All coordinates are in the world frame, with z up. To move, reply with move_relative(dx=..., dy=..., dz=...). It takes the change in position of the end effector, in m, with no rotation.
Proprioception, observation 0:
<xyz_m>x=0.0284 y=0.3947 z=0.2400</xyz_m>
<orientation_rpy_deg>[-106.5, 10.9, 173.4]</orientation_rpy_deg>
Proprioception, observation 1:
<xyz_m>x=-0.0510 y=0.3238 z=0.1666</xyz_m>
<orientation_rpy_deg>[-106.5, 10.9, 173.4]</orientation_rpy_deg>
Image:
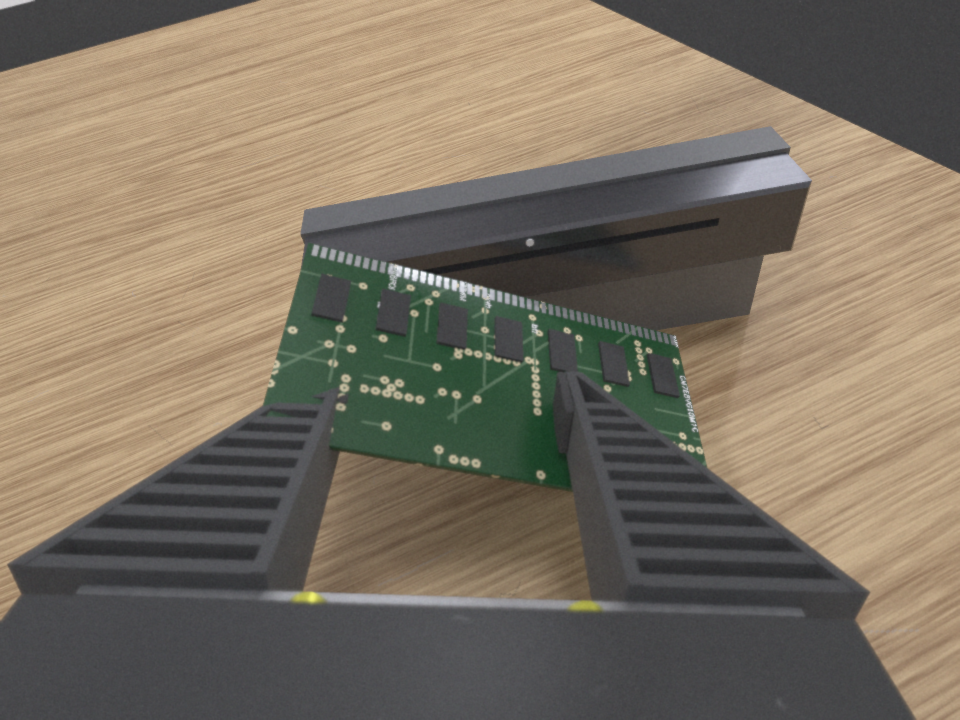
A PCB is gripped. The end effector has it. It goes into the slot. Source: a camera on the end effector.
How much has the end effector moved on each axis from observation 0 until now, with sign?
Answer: x=-0.0794 y=-0.0709 z=-0.0734
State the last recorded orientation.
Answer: [-106.5, 10.9, 173.4]
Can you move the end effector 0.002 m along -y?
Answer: move_relative(dx=0.0000, dy=-0.0020, dz=0.0000)
